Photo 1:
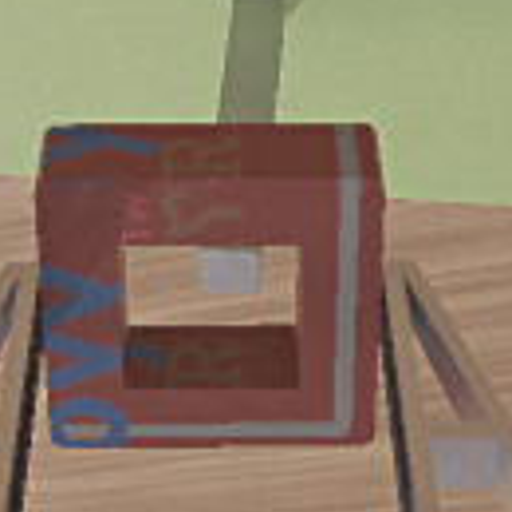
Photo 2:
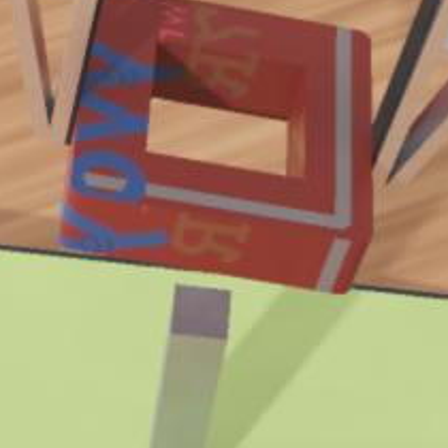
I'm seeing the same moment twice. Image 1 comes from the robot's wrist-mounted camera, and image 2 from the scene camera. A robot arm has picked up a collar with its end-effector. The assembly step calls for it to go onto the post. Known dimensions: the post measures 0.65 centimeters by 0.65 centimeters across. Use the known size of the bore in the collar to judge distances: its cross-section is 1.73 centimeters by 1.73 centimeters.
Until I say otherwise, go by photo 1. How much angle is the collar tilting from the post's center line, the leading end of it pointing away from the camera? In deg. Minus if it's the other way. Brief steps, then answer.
Leading end at (211, 257)
10 mm back along its center line: (210, 323)
If it were straight, that would be at (200, 336)
The difference has a component of 11.9 px towards the camera
At about 6.89 px/mm, that's 11.9 / 6.89 = 1.7 mm
Its back end leans asin(1.7 / 10) = 10° that way, so its leading end points away from the camera
Final answer: 10

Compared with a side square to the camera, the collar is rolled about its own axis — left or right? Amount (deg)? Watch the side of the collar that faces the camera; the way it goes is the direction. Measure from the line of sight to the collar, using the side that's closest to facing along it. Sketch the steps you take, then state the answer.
Across its leading end, its midline runs from (49, 258) to (372, 256)
Square to the camera, that would run from (49, 256) to (372, 257)
So it's rolled about 0°
Final answer: 0°

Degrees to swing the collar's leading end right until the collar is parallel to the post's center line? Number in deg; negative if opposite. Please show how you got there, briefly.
Leading end at (211, 257)
10 mm back along its center line: (210, 323)
If it were straight, that would be at (200, 336)
The difference has a component of 8.5 px right
At about 10.42 px/mm, that's 8.5 / 10.42 = 0.8 mm
Its back end leans asin(0.8 / 10) = 5° that way, so its leading end points left
Final answer: 5

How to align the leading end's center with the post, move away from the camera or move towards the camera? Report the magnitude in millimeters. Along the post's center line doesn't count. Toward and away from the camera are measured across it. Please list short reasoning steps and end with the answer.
Photo 1: leading end at (211, 257), post at (229, 272)
Photo 2: leading end at (211, 163), post at (201, 311)
Let g be the gap along the axis, d the offset away from photo 1's camera, and s the offset to the right in photo 1
s ≈ -2.1 mm
In photo 1 it looks -1.2 mm out along the axis: 0.75 g + 0.66 d = -1.2
In photo 2 it looks 16.7 mm out along the axis: 0.49 g - 0.87 d = 16.7
Solving: g = 10.2 mm, d = -13.4 mm
Final answer: 13.4 mm away
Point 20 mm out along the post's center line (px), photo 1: (211, 424)
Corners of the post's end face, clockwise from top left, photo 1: (199, 249), (258, 253), (258, 294), (200, 290)
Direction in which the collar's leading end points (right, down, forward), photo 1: [0.00, -0.45, 0.89]
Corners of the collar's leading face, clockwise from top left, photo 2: (82, 38), (350, 87), (350, 298), (55, 248)
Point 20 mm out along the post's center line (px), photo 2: (218, 220)
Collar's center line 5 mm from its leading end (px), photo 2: (220, 133)
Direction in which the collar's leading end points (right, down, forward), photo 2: [-0.21, 0.64, 0.74]
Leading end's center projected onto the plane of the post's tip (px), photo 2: (203, 210)
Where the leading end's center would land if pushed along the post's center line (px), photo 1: (220, 183)

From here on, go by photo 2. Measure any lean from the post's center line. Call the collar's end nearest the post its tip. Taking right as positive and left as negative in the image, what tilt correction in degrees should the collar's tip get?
5°

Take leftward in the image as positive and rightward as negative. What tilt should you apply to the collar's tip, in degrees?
-5°

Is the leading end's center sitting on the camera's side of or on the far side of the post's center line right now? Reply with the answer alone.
Far side

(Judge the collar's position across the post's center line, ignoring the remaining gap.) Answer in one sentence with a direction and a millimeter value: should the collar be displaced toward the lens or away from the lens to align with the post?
It should be displaced 13.4 mm toward the lens.
